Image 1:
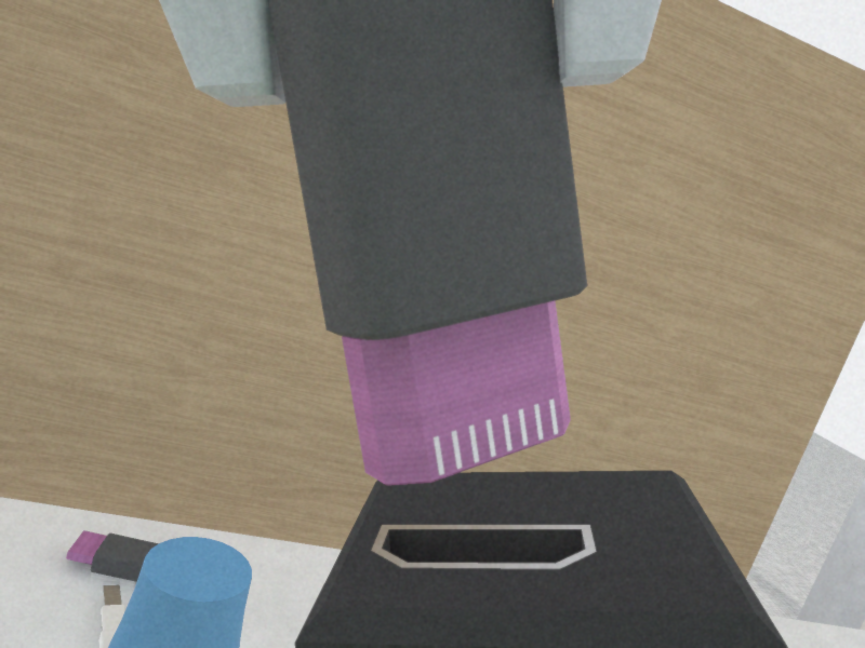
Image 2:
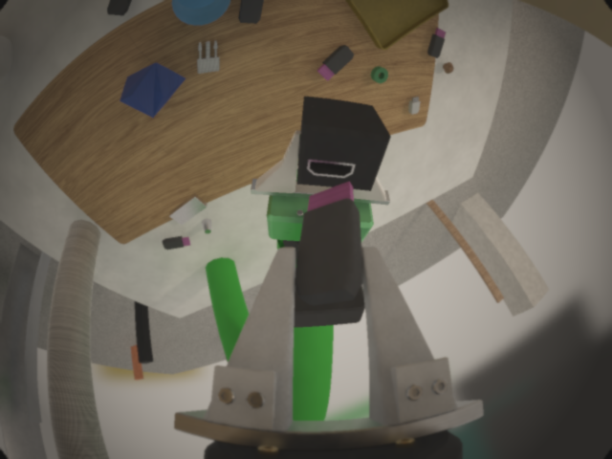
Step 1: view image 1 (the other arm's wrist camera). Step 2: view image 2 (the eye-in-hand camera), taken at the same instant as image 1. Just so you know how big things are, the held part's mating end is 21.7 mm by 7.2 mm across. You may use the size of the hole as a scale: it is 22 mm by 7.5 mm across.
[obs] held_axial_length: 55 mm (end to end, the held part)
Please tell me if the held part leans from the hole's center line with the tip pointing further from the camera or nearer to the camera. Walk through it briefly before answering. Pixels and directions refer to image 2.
Tip at x=332, y=193
50 mm back along its center line: x=327, y=286
If it were straight, that would be at x=340, y=288
The difference has a component of 2.3 px nearer to the camera
At about 1.12 px/mm, that's 2.3 / 1.12 = 2.1 mm
Its tail end leans asin(2.1 / 50) = 2° that way, so its tip points further from the camera
Final answer: Further

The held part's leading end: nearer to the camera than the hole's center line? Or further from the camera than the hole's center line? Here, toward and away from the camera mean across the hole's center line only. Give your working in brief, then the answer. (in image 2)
Image 2: tip at x=332, y=193, hole at x=330, y=169
Image 1: tip at x=481, y=450, hole at x=481, y=545
Let g be the gap along the axis, d the offset away from image 2's camera, and s the offset to the right in image 2
s ≈ -0.6 mm
In image 2 it looks 12.0 mm out along the axis: 0.6 g + 0.8 d = 12.0
In image 1 it looks 8.9 mm out along the axis: 0.88 g - 0.46 d + 0.08 s = 8.9
Solving: g = 12.9 mm, d = 5.3 mm
Final answer: Further

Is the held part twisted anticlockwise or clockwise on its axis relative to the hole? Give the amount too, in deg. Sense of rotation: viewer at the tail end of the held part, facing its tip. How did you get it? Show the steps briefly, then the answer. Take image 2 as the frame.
Across its tip, its midline runs from x=313, y=200 to x=352, y=186
Matched to the hole, that would run from x=310, y=190 to x=353, y=196
So it's rolled about 36° anticlockwise
Final answer: 36° anticlockwise

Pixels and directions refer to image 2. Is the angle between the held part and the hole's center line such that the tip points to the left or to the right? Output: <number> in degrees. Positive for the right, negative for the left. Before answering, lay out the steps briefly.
Tip at x=332, y=193
50 mm back along its center line: x=327, y=286
If it were straight, that would be at x=340, y=288
The difference has a component of 12.4 px to the left
At about 2.76 px/mm, that's 12.4 / 2.76 = 4.5 mm
Its tail end leans asin(4.5 / 50) = 5° that way, so its tip points to the right
Final answer: 5

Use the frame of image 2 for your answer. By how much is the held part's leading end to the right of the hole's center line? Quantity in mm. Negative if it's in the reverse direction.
-0.6
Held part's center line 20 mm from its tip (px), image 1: x=450, y=247
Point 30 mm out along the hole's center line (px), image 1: x=468, y=271
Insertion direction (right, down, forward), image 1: [0.06, 0.98, 0.17]
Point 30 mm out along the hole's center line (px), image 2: x=335, y=211
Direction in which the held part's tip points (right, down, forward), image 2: [0.10, -0.76, 0.64]
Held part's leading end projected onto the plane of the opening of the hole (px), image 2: x=330, y=177
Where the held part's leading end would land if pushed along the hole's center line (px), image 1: x=487, y=571

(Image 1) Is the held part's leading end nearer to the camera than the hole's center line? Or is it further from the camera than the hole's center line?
Nearer

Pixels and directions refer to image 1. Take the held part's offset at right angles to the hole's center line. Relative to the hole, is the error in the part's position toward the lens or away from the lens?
Toward the lens
